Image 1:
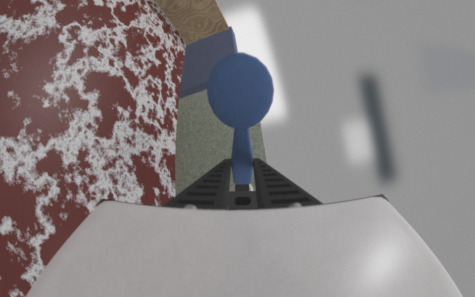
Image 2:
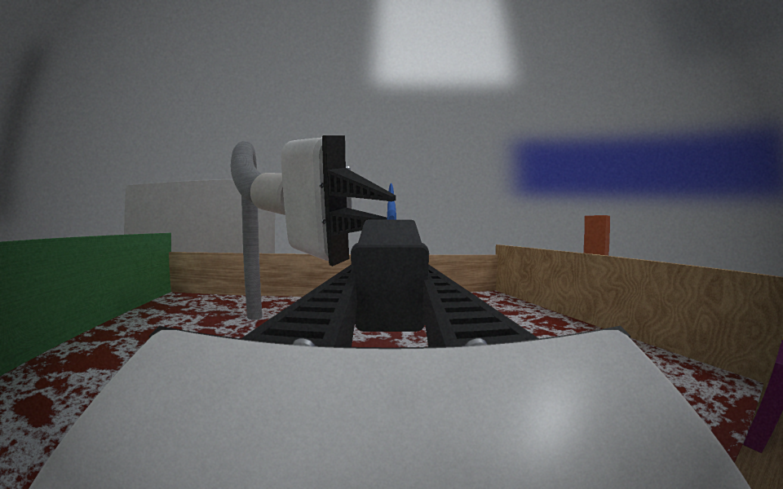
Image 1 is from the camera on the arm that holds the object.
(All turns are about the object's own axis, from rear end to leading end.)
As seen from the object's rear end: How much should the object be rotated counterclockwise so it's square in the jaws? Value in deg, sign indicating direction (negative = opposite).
0
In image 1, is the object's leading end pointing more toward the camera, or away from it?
Away
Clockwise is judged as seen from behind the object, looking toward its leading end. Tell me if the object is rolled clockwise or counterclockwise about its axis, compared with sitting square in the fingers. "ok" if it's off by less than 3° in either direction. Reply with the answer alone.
ok
